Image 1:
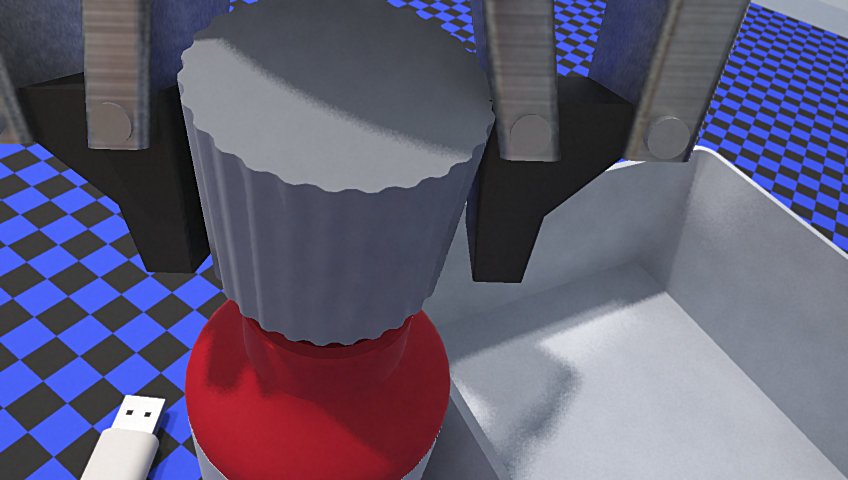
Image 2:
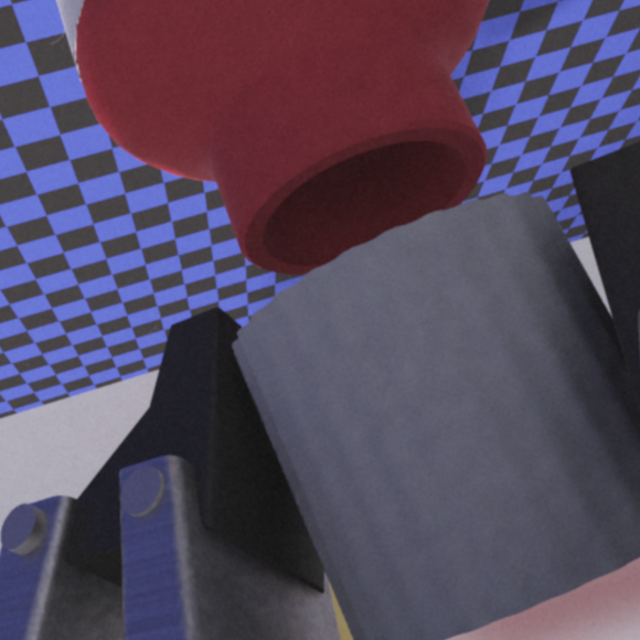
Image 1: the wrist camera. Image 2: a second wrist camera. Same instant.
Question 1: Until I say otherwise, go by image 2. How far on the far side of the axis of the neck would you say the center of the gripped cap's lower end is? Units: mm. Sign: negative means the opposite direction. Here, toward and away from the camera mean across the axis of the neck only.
-0.8
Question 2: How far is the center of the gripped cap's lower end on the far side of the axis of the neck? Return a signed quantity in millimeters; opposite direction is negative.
-0.8
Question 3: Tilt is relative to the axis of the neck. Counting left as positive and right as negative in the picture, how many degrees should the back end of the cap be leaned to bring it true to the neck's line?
2.6°
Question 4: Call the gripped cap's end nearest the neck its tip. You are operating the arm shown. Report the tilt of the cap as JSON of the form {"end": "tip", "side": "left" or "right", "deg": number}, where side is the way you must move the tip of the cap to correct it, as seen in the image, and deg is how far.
{"end": "tip", "side": "right", "deg": 2.6}
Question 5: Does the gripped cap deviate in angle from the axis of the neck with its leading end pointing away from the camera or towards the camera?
Towards
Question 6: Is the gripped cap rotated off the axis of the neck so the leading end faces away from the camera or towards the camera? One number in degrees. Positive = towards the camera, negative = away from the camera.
+6.9
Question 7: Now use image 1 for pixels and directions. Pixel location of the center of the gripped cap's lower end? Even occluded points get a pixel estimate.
(331,243)
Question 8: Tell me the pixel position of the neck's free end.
(330,288)
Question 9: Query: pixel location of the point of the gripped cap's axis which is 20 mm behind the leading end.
(339,147)
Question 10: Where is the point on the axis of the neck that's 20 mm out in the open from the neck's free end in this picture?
(338,195)
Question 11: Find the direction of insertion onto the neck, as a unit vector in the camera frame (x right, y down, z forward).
[-0.17, 0.70, 0.69]
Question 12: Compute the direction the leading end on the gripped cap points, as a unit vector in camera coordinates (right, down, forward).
[-0.17, 0.60, 0.78]
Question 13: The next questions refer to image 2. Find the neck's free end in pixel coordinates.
(365,208)
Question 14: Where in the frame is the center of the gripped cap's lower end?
(389,285)
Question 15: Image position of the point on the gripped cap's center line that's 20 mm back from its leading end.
(479,470)
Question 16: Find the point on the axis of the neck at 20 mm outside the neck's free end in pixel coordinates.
(439,379)
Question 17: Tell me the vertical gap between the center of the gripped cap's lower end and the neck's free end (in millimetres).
9.3 mm
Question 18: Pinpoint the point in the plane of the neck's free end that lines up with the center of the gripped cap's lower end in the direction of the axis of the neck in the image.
(357,208)
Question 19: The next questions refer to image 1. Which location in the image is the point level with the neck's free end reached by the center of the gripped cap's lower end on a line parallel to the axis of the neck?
(328,283)
